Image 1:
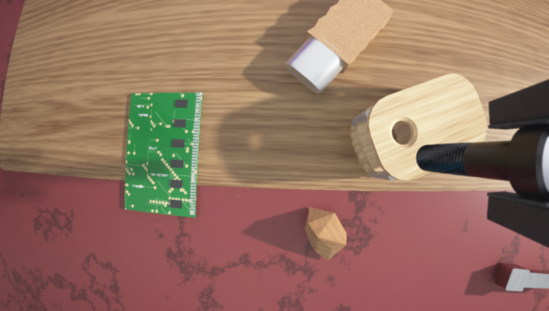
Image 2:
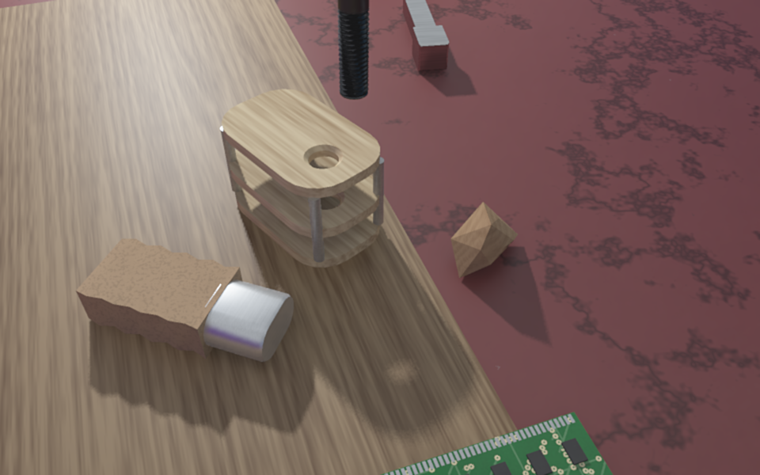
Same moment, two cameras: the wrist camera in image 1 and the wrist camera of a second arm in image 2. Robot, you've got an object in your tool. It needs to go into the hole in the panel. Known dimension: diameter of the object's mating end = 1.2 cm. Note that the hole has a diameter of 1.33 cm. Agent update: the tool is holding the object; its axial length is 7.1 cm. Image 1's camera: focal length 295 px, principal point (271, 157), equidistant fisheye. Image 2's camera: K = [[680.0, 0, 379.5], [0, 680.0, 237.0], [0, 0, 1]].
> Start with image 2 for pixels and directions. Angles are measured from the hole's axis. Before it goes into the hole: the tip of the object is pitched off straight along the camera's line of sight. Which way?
Toward the lens
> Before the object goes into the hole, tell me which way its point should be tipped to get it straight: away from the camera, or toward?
Away
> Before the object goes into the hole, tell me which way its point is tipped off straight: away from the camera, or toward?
Toward
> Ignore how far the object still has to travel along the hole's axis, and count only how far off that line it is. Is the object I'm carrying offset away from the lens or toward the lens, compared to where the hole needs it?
It's offset away from the lens.
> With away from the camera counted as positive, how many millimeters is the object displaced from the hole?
3.2 mm
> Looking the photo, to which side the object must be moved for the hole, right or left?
Left
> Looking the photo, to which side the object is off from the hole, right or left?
Right
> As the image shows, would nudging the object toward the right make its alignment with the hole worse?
Yes
